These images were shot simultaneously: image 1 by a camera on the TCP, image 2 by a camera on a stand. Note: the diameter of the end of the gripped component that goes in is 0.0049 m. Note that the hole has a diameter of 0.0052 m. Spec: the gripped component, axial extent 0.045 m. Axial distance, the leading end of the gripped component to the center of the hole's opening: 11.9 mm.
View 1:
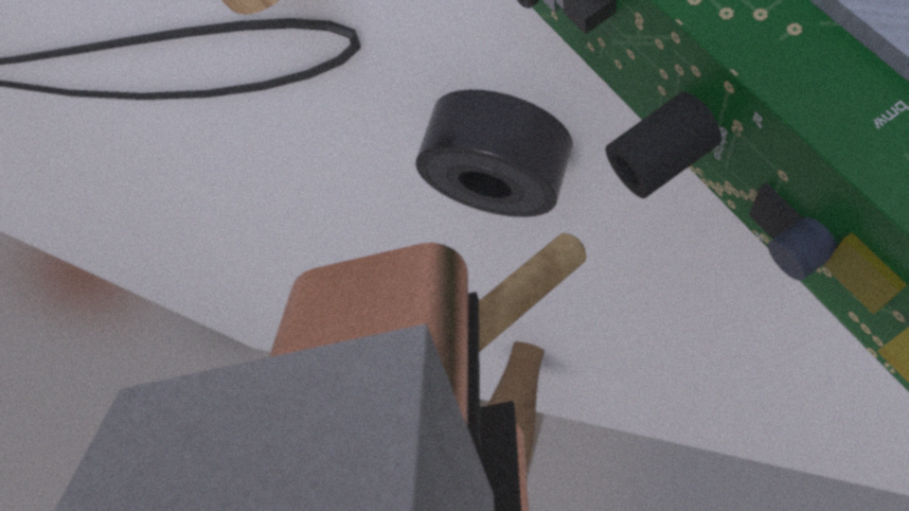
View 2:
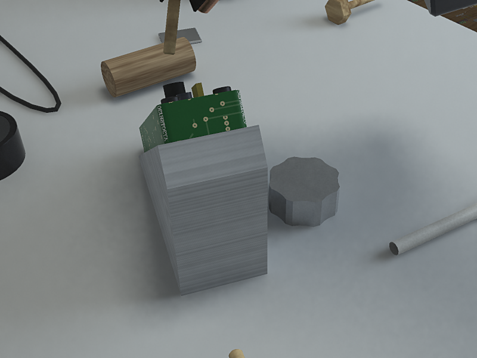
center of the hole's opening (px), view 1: (625, 171)
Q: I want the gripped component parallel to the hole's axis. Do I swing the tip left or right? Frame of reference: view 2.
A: right
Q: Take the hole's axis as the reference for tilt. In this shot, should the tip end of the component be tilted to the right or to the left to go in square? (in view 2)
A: It should be tilted to the right.
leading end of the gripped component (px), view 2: (168, 54)
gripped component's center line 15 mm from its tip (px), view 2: (172, 17)
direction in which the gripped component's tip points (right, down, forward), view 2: [-0.12, 0.98, 0.14]
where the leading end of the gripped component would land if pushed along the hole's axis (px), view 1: (647, 193)
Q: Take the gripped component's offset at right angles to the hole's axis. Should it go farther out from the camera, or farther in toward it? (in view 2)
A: Farther out from the camera, 4.3 mm.
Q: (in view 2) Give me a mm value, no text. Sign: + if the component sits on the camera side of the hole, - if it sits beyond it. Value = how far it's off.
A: 4.3
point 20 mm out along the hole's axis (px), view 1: (506, 257)
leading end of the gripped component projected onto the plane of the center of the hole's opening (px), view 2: (174, 82)
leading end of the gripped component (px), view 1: (575, 245)
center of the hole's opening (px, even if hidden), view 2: (173, 84)
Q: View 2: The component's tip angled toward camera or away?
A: away
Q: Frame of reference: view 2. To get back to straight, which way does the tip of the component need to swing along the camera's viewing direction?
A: Toward the camera
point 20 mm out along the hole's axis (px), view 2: (163, 37)
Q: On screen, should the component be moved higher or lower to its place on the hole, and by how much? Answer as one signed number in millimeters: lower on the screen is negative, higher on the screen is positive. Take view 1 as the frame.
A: +4.0 mm
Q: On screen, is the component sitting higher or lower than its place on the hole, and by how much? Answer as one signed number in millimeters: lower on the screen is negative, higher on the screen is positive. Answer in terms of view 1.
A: -4.0 mm
